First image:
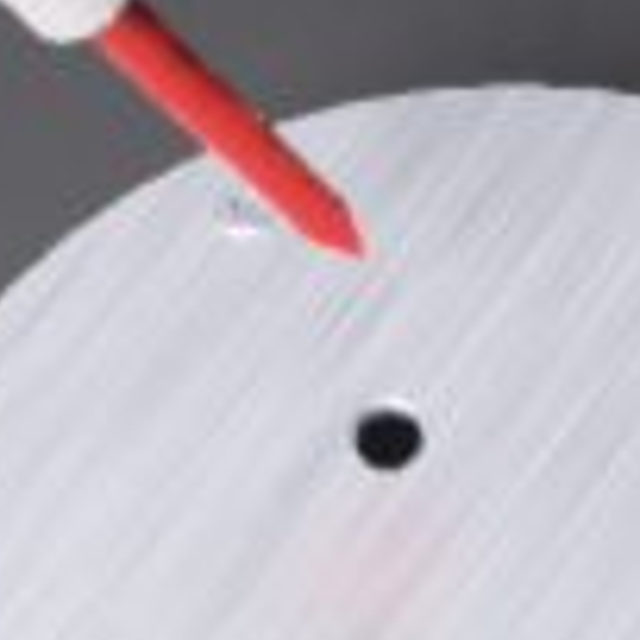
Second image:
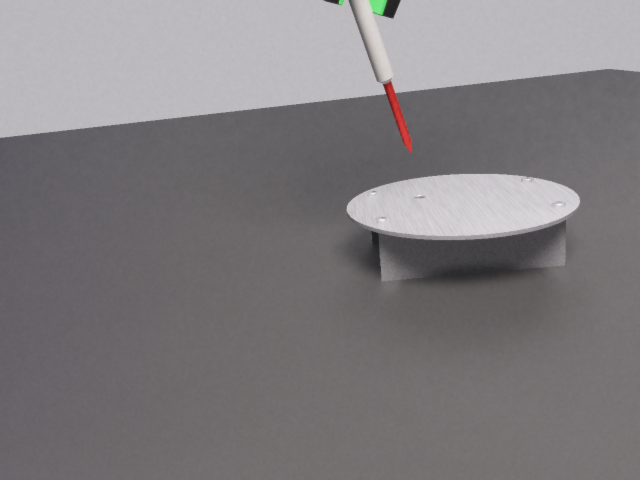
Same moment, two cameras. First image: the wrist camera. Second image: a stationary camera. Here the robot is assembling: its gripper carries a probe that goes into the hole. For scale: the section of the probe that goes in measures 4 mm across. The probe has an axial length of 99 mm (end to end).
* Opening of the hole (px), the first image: x=388, y=435
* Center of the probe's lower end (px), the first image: x=361, y=254
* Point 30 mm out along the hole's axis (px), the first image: x=345, y=247
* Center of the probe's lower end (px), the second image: x=411, y=152
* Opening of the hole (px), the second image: x=419, y=196
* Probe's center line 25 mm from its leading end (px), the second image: x=394, y=105
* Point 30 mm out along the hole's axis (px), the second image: x=416, y=134
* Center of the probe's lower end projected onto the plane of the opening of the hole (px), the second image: x=413, y=195
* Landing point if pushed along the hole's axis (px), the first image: x=390, y=382

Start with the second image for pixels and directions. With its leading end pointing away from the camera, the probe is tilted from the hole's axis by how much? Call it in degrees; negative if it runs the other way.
14.5

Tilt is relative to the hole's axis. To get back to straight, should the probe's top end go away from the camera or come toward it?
Away

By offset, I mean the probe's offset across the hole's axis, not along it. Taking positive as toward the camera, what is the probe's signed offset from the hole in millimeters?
-3.6 mm

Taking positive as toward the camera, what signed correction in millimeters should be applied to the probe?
+3.6 mm

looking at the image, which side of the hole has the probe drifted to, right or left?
left
